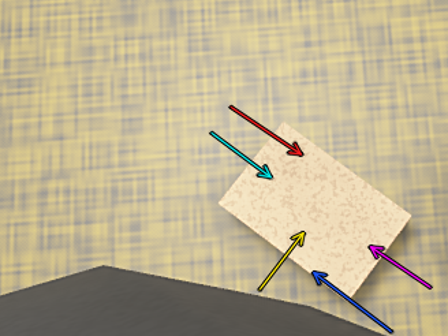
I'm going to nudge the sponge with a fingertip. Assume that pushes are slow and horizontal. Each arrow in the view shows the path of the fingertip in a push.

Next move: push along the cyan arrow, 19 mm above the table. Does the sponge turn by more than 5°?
No.
